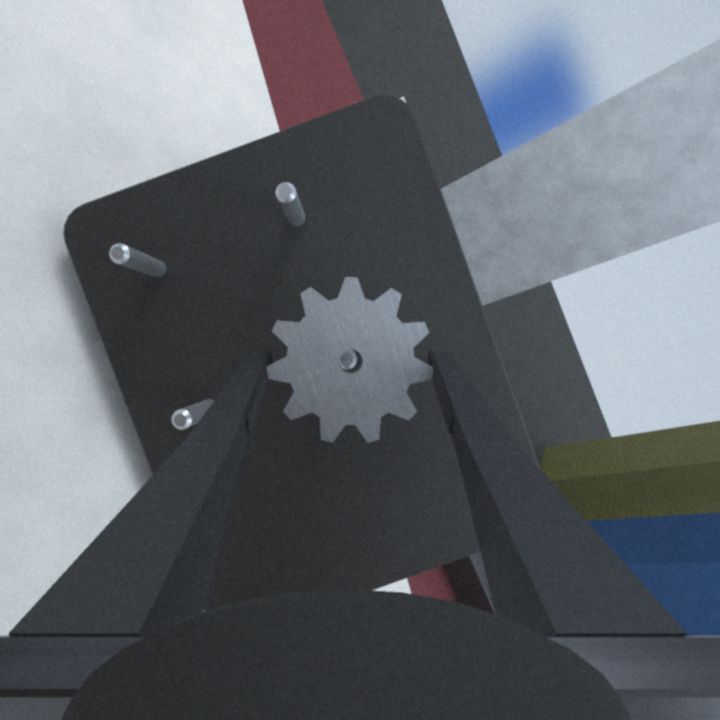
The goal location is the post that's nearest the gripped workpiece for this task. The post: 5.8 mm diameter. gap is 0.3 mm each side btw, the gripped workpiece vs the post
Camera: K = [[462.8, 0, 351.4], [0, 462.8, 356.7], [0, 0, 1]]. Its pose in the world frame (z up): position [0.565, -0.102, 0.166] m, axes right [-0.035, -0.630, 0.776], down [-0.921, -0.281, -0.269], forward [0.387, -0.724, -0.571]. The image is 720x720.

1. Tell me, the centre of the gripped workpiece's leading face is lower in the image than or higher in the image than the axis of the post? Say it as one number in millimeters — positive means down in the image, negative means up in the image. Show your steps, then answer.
Leading end at (349, 359), post at (346, 359)
Gap along the axis ≈ 2.3 mm
Pushed straight on, it lands at (349, 359)
Its miss has a component of 0.2 px down in the image
Scale that way ≈ 3.52 px/mm
Offset = 0.2 / 3.52 = 0.1 mm
Final answer: 0.1
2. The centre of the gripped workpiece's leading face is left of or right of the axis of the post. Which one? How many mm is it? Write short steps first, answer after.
Leading end at (349, 359), post at (346, 359)
Gap along the axis ≈ 2.3 mm
Pushed straight on, it lands at (349, 359)
Its miss has a component of 3.2 px right
Scale that way ≈ 3.53 px/mm
Offset = 3.2 / 3.53 = 0.9 mm
Final answer: 0.9 mm right
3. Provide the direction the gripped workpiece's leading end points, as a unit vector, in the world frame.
[0.42, -0.69, -0.59]
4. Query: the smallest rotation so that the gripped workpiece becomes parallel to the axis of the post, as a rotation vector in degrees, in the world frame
[-2, 0, -1]
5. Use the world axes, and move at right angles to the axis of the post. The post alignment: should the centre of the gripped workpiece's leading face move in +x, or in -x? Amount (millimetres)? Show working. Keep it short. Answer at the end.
Move right ≈ -0.9 mm, along [-0.03, -0.63, 0.78]
Move down in the image ≈ -0.1 mm, along [-0.91, -0.30, -0.28]
x: -0.9 × -0.03 + -0.1 × -0.91 = 0.1 mm
Final answer: 0.1 mm +x
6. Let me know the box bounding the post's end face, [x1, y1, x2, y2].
[340, 352, 353, 366]
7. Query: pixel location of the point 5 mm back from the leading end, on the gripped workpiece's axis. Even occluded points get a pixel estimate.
(350, 360)
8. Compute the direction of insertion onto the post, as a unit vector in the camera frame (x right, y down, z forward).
[0.00, -0.02, 1.00]
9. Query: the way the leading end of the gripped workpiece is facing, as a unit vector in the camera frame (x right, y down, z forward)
[-0.03, -0.03, 1.00]
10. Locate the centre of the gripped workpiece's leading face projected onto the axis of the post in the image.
(346, 359)
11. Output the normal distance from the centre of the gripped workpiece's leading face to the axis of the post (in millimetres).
0.9
